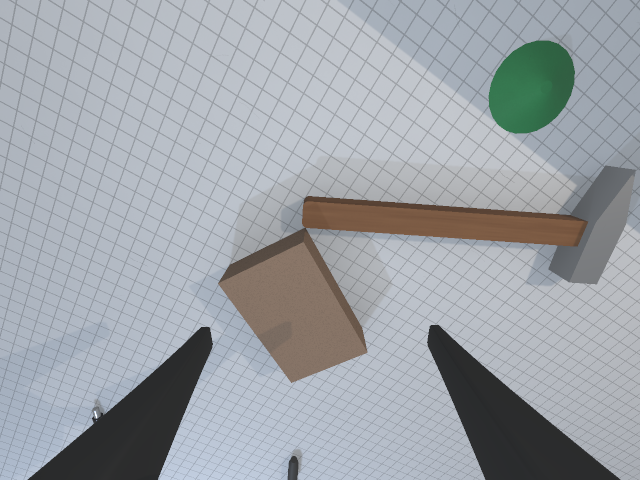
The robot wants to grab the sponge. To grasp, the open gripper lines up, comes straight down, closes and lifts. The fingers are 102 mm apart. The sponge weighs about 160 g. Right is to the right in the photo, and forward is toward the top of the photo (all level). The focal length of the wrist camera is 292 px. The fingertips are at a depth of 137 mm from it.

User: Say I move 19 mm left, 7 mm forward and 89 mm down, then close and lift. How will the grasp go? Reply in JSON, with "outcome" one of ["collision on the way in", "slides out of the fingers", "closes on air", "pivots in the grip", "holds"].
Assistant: {"outcome": "slides out of the fingers"}
